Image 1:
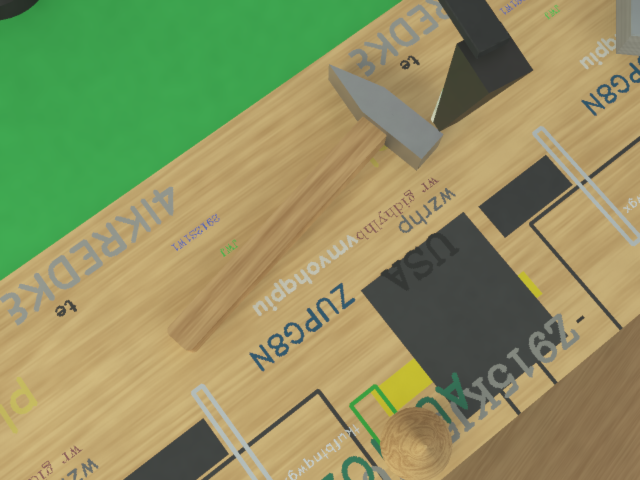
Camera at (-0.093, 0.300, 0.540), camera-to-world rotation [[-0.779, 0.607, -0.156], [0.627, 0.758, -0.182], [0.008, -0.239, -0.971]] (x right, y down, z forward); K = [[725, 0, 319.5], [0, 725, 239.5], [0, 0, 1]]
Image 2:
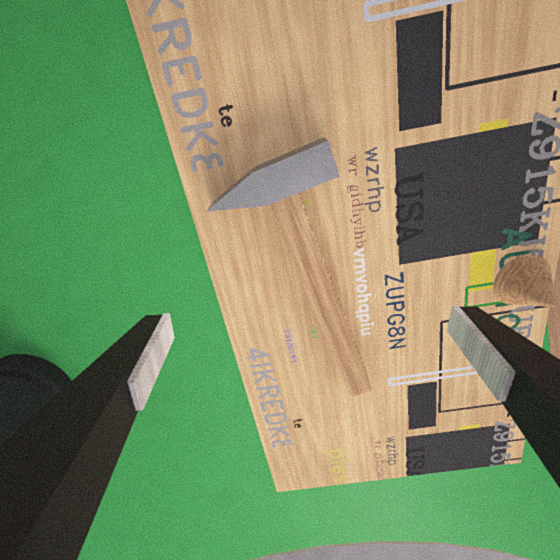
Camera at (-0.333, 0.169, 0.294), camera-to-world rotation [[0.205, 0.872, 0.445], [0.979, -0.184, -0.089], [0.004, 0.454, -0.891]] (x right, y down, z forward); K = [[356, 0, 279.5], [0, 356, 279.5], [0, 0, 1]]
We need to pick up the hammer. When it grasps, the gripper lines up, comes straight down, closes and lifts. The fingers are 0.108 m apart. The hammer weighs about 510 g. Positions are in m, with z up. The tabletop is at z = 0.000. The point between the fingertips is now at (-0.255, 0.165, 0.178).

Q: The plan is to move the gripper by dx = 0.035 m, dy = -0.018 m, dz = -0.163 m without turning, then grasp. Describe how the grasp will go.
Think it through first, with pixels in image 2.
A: Open fingertips: (217, 253) and (344, 249)
Their height above the table: 0.015 m
Way in: clear.
The fingers overlap it by 0.005 m from their tips.
Width at the pads: 0.025 m
Once gripped, the pads press on it about 5° from head-on.
Weight: about 510 g
Center of mass: (287, 195), 0.049 m horizontally from the middle of where it's gripped
That's more twist than the pads can resist.
Answer: It swings in the fingers, since they grip too far from its center of mass.

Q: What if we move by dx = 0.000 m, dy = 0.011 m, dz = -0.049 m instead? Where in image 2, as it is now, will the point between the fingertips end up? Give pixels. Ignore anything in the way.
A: (323, 264)

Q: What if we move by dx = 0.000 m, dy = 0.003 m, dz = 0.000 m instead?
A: (318, 320)

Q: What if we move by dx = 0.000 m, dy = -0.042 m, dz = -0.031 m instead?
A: (217, 301)

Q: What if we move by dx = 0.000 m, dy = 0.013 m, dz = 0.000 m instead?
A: (342, 315)

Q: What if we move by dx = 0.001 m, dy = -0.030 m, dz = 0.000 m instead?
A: (237, 337)

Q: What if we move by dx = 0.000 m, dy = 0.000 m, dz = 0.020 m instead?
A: (314, 354)

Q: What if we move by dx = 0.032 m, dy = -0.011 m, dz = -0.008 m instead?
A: (296, 372)

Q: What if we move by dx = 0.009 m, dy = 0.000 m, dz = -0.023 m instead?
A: (309, 310)
